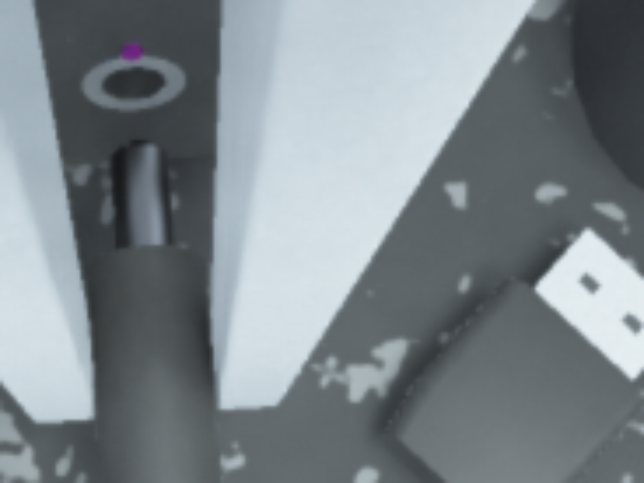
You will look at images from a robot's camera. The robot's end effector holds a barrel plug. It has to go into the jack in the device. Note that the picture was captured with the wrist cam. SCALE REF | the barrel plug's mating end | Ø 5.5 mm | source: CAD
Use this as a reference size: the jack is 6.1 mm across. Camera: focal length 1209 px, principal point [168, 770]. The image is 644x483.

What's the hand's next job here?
It's lined up and straight, so guide it straight in.
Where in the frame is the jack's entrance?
[133, 83]
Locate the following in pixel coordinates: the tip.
[138, 149]
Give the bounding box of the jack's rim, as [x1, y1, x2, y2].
[101, 66, 165, 100]
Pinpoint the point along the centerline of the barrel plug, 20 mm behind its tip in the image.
[152, 365]
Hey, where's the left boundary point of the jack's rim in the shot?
[101, 86]
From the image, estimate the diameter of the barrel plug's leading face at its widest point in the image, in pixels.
41
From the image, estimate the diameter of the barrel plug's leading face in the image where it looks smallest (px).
19
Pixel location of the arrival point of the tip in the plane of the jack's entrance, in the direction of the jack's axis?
[133, 82]
